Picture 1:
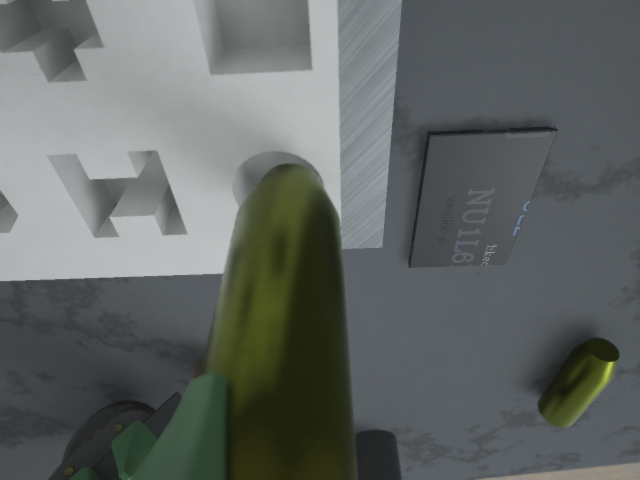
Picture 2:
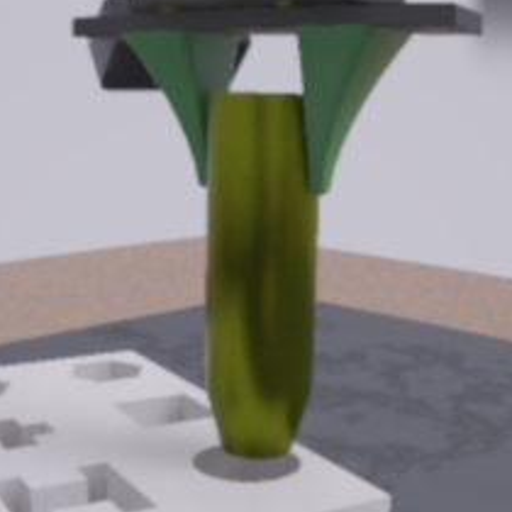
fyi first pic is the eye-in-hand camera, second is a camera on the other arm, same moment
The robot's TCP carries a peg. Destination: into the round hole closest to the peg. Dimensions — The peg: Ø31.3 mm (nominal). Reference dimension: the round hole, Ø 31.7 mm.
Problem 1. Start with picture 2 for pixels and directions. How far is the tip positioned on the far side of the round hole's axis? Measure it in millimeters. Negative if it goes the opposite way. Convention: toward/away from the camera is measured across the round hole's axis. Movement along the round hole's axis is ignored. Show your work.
Picture 2: tip at (256, 447), round hole at (246, 461)
Picture 1: tip at (291, 190), round hole at (278, 191)
Let g be the gap along the axis, d the offset away from picture 2's camera, and s the offset to the right in picture 2
s ≈ 2.8 mm
In picture 2 it looks 4.4 mm out along the axis: 0.93 g + 0.36 d = 4.4
In picture 1 it looks -1.2 mm out along the axis: 0.59 g - 0.76 d + 0.25 s = -1.2
Solving: g = 2.9 mm, d = 4.7 mm
Answer: 4.7
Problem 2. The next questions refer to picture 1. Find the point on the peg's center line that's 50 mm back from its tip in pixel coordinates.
(281, 311)
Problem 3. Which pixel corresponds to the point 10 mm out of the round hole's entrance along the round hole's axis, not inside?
(276, 210)
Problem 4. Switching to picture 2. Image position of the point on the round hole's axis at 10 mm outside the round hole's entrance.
(247, 429)
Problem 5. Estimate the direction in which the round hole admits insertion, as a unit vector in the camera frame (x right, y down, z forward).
[-0.01, 0.96, 0.28]
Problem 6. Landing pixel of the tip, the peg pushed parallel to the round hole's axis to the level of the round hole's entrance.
(256, 456)
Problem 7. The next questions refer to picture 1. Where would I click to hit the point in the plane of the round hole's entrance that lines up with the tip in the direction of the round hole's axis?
(291, 185)
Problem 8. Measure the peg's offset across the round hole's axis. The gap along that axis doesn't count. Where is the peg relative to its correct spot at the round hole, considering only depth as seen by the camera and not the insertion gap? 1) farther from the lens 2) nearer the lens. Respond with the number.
2
